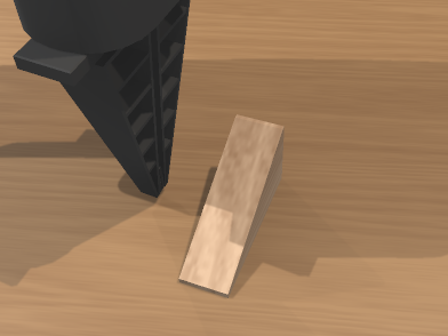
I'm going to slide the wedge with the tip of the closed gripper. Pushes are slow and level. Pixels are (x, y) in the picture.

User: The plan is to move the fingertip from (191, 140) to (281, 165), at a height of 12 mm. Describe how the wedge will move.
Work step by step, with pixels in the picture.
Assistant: In the picture, it goes mostly right.
The center of mass is at (241, 194).
The push's line passes above the center of mass.
Pushing right, above the center of mass, turns it clockwise.
Answer: It slides, and turns clockwise by about 40° (seen from above).
